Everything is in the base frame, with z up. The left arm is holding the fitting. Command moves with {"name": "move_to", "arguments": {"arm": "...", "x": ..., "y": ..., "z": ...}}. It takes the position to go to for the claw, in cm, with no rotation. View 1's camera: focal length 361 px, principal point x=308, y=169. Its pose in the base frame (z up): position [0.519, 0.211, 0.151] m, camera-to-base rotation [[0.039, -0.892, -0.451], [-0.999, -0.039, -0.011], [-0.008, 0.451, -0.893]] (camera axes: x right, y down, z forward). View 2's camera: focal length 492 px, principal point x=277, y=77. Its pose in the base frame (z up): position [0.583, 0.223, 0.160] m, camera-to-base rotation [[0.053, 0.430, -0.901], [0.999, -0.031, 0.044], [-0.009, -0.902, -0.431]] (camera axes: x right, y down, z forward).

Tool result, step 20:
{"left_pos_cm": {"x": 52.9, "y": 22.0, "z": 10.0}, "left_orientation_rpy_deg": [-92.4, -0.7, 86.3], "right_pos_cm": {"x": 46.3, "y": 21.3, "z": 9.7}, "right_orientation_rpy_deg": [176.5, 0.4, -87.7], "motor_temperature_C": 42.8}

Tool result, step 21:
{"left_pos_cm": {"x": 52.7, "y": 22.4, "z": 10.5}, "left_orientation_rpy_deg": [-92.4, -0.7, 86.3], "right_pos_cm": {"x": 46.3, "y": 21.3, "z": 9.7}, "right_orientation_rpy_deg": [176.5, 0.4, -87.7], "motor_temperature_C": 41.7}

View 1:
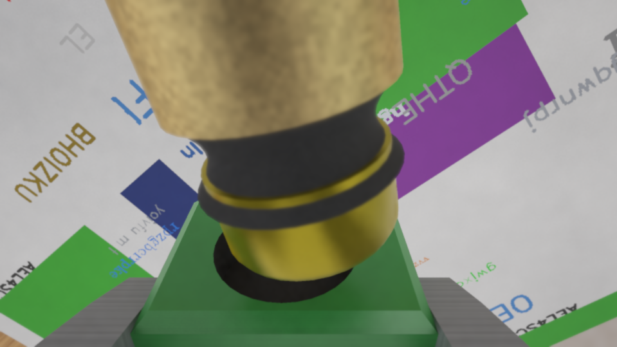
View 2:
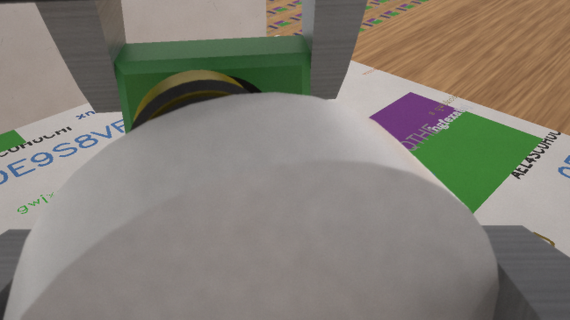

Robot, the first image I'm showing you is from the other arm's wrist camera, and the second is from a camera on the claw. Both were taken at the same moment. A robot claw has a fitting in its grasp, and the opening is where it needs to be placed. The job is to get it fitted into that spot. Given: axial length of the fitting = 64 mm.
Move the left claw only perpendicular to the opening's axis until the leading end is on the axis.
{"name": "move_to", "arguments": {"arm": "left", "x": 52.7, "y": 22.9, "z": 9.8}}

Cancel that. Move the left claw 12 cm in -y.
{"name": "move_to", "arguments": {"arm": "left", "x": 52.7, "y": 10.4, "z": 10.5}}
